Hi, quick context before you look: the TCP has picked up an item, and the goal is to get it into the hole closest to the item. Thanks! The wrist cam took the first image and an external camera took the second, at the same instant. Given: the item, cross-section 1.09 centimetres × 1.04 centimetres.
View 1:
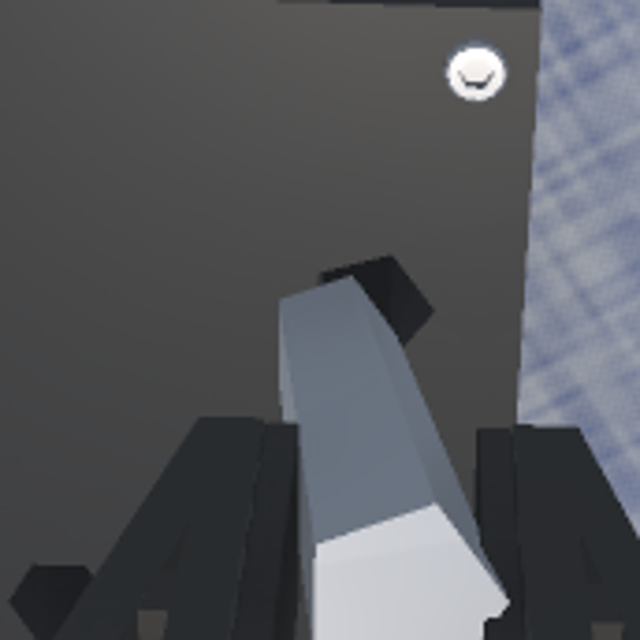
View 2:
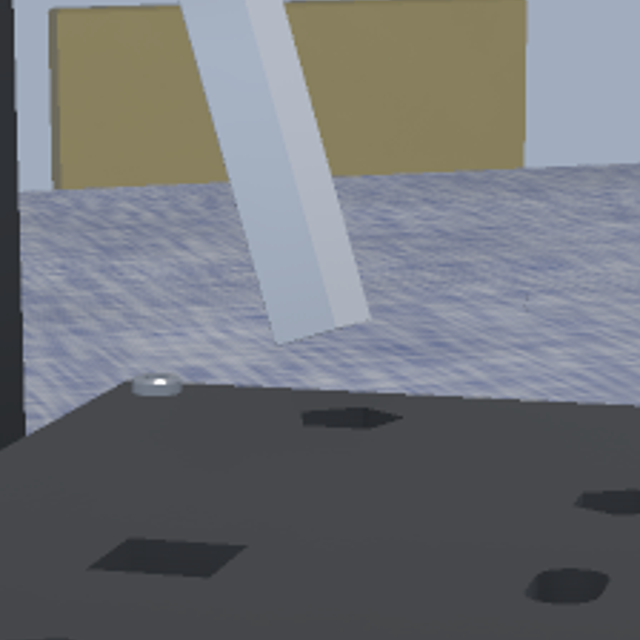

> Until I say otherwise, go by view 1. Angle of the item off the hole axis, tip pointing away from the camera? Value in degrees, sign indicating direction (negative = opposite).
18

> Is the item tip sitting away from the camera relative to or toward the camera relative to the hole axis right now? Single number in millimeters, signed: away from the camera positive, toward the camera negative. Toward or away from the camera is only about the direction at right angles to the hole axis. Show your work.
View 1: tip at (331,337), hole at (370,309)
View 2: tip at (318,334), hole at (348,418)
Let g be the gap along the axis, d the offset away from view 1's camera, and s the offset to the right in view 1
s ≈ -3.2 mm
In view 1 it looks 2.6 mm out along the axis: 0.49 g + 0.87 d + 0.02 s = 2.6
In view 2 it looks 8.7 mm out along the axis: 0.98 g - 0.06 d + 0.2 s = 8.7
Solving: g = 9.4 mm, d = -2.2 mm
Final answer: -2.2

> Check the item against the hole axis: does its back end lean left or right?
right
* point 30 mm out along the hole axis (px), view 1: (357,500)
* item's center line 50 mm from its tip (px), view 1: (379,516)
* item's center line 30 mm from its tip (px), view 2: (240,56)
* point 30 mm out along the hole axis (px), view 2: (348,133)
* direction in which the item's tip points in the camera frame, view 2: [0.27, 0.96, 0.03]
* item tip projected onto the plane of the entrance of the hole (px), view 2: (318,422)
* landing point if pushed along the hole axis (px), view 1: (336,285)
